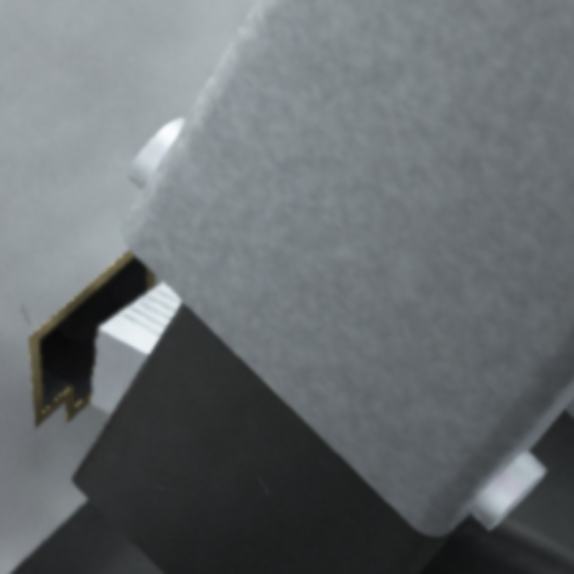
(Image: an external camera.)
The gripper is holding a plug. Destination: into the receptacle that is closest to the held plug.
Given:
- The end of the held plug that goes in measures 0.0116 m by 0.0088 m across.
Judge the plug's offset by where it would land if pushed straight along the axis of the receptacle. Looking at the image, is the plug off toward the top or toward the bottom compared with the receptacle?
It's off toward the top of the image.
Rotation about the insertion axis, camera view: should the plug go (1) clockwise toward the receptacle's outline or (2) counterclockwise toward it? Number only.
2
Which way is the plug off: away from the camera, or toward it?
away
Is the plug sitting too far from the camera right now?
Yes
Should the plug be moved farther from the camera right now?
No
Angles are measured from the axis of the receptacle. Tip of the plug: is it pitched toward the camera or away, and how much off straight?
Toward, 2°
